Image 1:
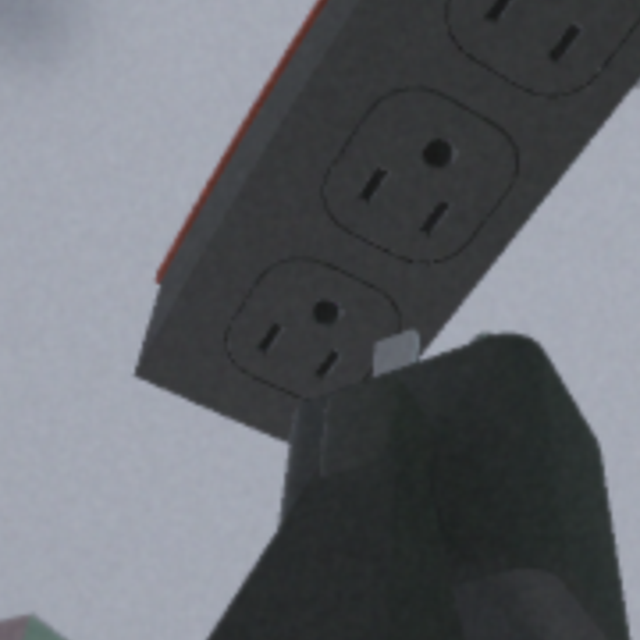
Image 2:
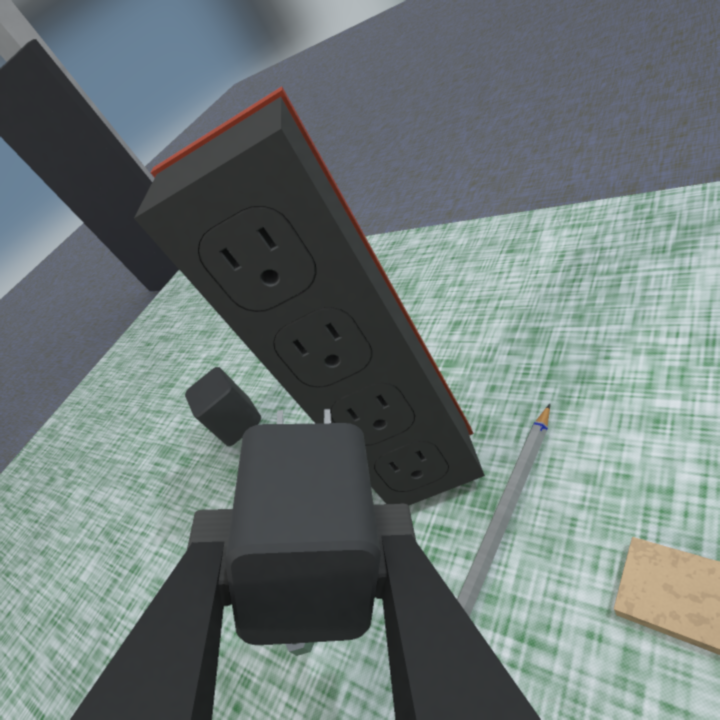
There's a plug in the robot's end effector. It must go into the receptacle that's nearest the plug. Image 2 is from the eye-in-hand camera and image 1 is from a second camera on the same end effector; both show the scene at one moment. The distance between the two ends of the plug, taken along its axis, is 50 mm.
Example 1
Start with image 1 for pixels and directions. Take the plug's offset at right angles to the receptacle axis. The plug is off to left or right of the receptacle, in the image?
Right
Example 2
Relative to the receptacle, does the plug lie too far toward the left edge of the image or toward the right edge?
It lies too far toward the right edge.
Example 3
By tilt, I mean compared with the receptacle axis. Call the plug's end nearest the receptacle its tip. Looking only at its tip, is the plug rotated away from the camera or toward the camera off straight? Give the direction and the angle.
Toward the camera, 3.8°
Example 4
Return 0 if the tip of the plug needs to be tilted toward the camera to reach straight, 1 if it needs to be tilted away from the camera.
1
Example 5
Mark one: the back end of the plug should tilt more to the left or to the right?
right
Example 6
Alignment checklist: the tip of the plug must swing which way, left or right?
left
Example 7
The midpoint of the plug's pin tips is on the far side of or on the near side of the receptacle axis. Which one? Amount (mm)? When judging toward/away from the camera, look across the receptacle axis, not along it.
Far side, 8 mm
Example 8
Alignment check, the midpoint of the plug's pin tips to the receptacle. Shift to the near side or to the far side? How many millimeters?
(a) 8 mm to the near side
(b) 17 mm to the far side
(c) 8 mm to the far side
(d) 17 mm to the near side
a
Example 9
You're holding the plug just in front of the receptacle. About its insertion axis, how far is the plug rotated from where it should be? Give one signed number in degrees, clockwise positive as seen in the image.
+31.0°
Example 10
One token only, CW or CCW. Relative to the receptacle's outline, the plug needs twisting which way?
CCW
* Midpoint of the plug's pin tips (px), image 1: (448, 355)
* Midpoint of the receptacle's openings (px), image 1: (420, 179)
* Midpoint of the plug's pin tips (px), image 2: (303, 431)
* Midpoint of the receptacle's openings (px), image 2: (324, 350)
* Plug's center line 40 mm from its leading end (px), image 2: (304, 558)
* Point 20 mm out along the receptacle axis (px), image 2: (328, 389)
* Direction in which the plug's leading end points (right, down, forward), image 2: [-0.08, -0.57, 0.82]
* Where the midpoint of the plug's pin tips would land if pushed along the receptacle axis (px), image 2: (299, 347)
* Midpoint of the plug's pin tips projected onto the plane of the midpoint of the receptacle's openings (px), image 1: (435, 219)
